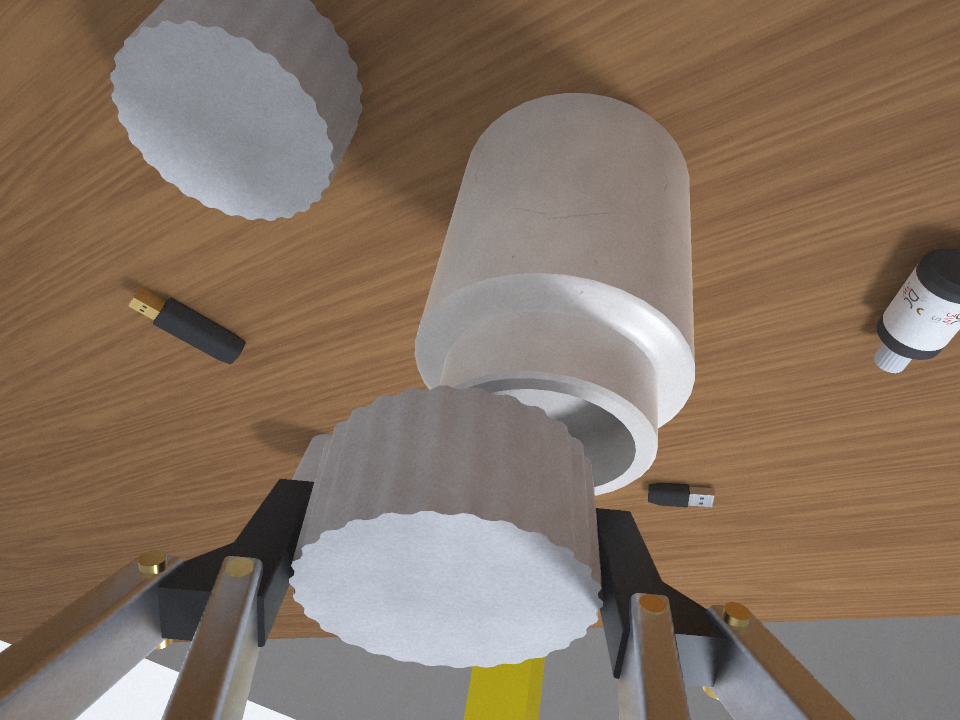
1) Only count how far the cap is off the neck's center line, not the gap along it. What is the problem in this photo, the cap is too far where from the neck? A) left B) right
A

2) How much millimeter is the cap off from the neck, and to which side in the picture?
17.9 mm to the left

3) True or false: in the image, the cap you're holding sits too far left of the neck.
True

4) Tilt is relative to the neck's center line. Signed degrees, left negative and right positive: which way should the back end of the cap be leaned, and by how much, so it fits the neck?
-6°

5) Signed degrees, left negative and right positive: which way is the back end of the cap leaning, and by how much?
+6°

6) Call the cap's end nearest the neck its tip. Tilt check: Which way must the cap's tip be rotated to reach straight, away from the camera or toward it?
The tip must be rotated 9° toward the camera.
